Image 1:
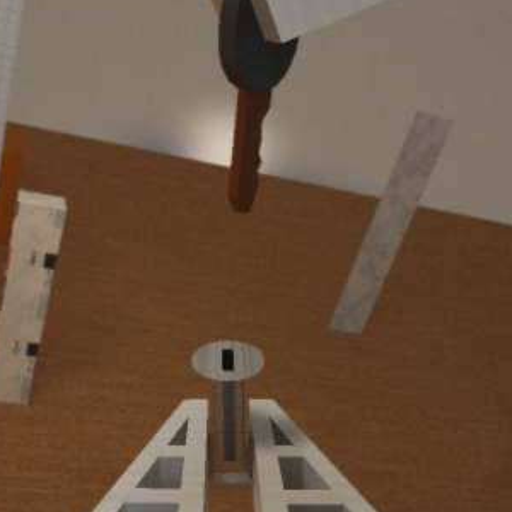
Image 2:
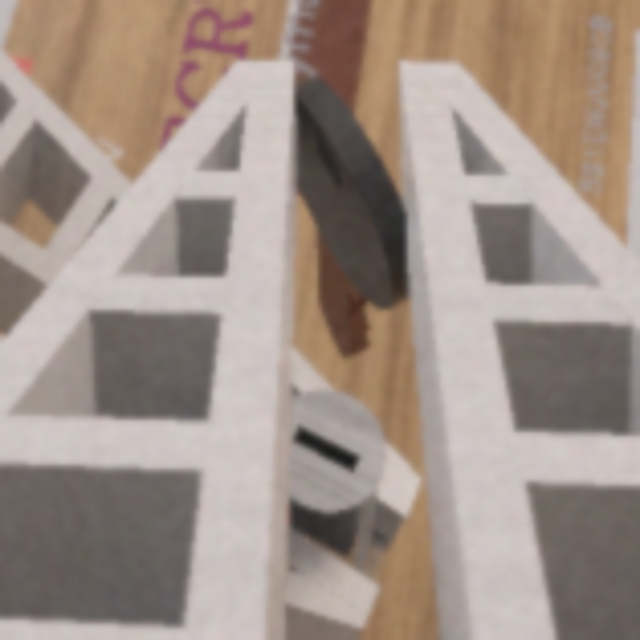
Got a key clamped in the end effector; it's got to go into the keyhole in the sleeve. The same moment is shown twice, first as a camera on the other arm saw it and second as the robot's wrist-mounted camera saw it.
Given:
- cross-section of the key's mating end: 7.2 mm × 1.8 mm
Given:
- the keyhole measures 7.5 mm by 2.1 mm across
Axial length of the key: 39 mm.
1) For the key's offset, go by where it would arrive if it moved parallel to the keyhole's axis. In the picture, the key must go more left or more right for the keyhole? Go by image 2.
More left
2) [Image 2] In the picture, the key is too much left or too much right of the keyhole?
Too much right
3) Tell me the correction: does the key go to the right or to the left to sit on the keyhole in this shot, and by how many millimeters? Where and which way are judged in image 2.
To the left, 1.5 millimeters
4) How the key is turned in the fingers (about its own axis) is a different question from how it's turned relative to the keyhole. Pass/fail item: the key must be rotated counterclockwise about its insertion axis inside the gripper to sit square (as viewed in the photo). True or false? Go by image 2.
False
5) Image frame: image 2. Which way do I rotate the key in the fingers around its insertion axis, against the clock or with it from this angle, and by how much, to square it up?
With the clock, 30°
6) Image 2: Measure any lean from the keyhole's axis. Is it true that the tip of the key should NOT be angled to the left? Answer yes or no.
no
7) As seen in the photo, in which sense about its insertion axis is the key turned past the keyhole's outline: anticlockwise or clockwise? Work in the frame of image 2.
clockwise
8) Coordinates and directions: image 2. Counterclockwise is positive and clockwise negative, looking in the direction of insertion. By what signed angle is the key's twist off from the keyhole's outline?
-35°
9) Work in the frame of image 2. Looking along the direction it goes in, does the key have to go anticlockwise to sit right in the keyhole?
Yes
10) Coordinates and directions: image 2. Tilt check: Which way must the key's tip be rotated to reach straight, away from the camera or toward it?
The tip must be rotated 6° toward the camera.
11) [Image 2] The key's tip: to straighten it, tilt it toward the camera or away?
Toward, by 6°.
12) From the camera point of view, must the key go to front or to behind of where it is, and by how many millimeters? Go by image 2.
To behind, 3.7 mm
